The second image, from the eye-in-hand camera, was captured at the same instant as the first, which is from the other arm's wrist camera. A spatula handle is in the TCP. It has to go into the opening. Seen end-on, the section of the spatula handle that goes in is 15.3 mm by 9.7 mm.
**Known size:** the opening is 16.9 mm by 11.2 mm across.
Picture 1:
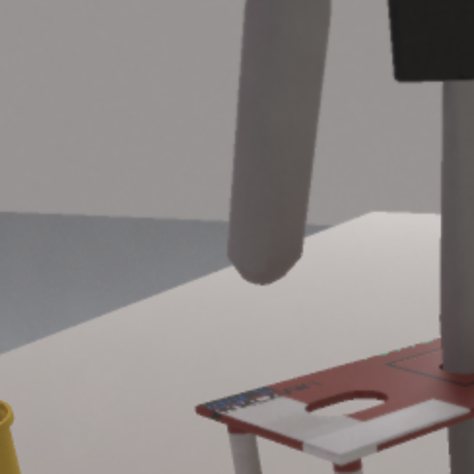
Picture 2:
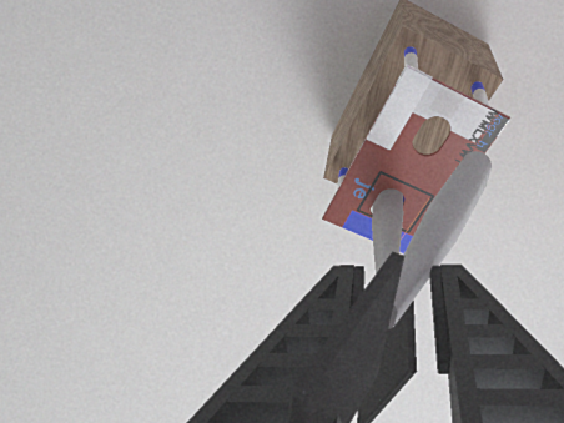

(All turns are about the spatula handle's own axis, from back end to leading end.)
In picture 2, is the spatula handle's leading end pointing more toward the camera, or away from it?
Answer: Away

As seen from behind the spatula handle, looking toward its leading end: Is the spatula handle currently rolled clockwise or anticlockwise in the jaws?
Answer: Clockwise

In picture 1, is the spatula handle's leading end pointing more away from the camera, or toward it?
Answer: Away
